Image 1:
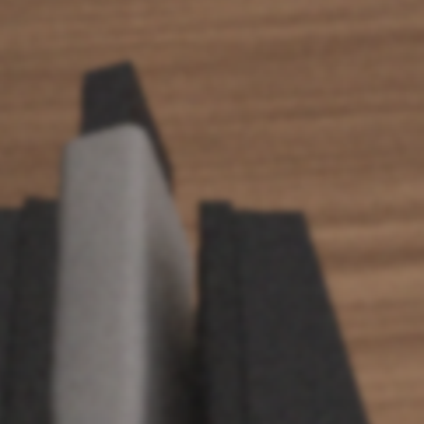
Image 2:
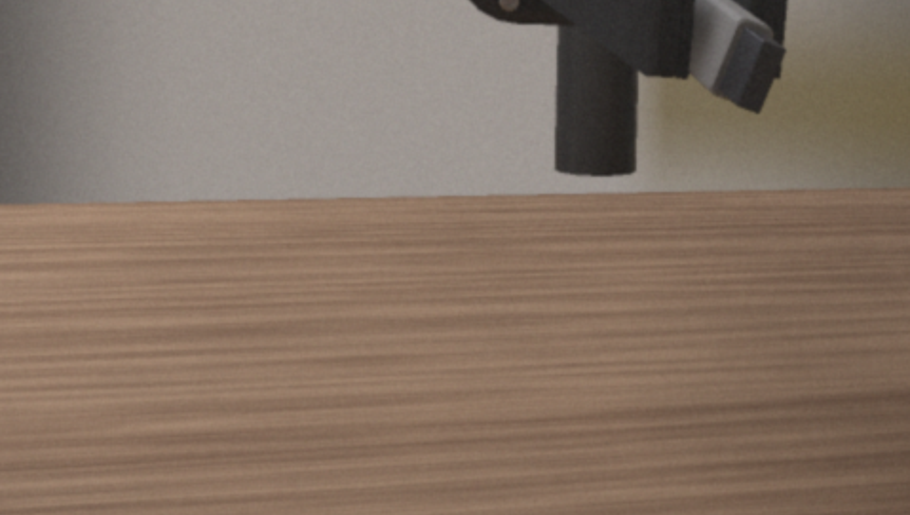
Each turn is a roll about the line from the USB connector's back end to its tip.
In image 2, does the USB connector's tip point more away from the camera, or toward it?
toward
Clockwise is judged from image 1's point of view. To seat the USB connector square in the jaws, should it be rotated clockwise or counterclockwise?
clockwise
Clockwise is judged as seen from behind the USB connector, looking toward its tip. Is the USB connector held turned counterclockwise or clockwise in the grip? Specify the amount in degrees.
counterclockwise, 19°
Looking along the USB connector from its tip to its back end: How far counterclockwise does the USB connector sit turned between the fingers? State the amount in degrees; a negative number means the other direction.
-19
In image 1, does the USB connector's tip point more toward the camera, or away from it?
away
